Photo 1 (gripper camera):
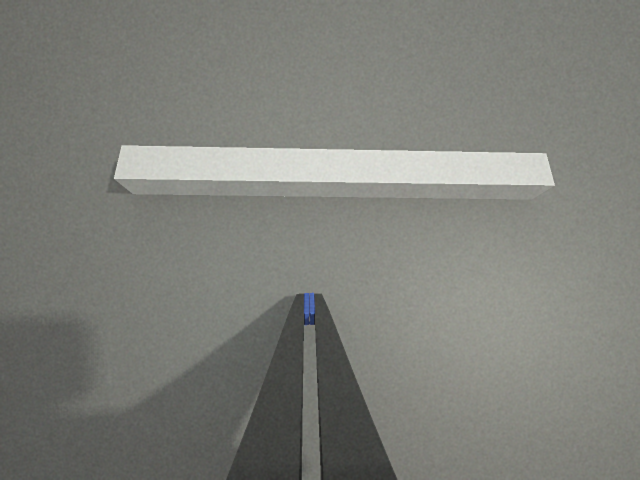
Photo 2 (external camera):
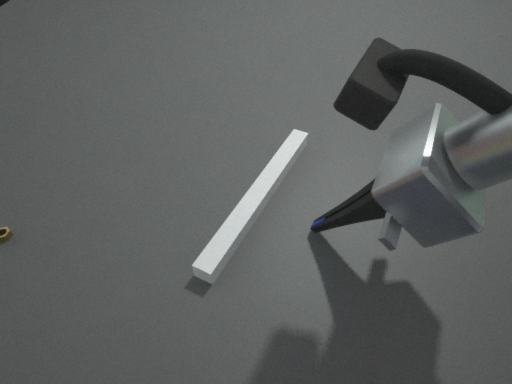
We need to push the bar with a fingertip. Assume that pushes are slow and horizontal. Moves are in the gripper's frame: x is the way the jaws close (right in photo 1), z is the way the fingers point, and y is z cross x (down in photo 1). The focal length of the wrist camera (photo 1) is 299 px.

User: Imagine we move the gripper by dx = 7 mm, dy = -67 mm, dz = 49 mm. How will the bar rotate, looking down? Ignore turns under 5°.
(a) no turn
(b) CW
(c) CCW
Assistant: b

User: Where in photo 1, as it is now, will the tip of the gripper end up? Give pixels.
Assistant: (319, 149)

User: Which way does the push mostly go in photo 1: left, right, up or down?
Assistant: up
